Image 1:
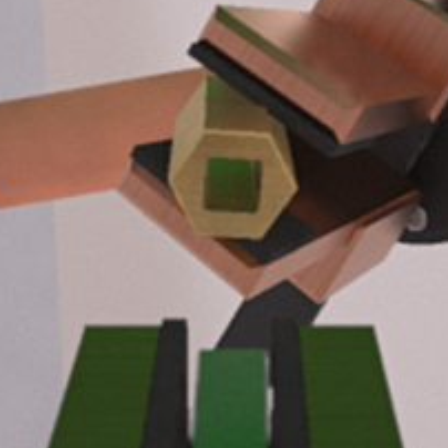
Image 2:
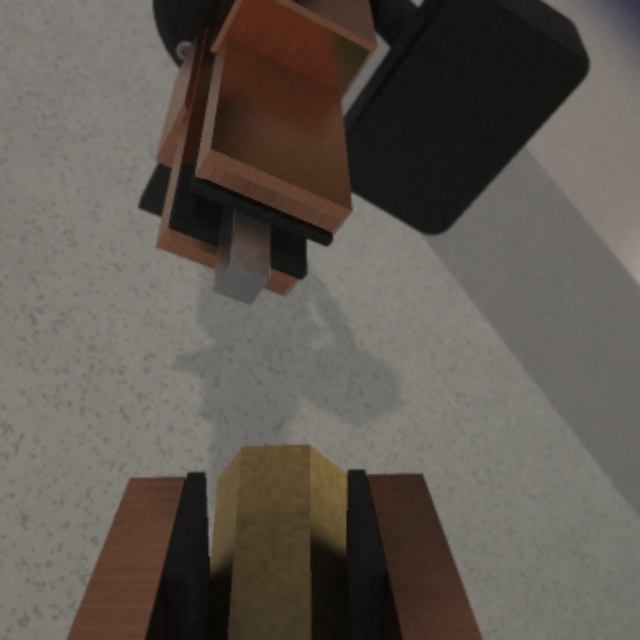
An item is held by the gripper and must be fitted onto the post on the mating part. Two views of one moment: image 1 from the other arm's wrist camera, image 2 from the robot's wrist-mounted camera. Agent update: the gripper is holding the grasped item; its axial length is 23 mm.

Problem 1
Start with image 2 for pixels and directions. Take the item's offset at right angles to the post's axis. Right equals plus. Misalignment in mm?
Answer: 6 mm
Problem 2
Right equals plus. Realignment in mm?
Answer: -6 mm
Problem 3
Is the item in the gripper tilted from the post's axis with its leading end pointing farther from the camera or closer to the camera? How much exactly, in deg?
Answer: Closer, 2°
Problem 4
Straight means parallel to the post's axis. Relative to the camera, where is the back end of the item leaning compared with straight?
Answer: Away from the camera
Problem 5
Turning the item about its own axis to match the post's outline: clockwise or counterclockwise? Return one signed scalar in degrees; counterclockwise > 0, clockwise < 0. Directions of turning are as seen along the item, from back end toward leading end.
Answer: -4
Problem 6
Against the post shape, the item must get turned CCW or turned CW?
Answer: CW
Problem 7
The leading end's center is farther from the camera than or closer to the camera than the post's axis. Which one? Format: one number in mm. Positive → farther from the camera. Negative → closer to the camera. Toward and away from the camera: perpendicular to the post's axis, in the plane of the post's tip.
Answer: 3
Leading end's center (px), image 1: (232,185)
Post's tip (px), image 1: (232,380)
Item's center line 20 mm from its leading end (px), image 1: (230,128)
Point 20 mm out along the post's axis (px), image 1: (234,274)
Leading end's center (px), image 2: (282,474)
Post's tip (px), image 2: (240,284)
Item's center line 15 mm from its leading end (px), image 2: (278,608)
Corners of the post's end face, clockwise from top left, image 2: (230,262), (270,278), (250,305), (211,290)
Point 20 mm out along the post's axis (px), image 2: (232,399)
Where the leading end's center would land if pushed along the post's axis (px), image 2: (283,302)
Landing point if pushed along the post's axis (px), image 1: (228,308)
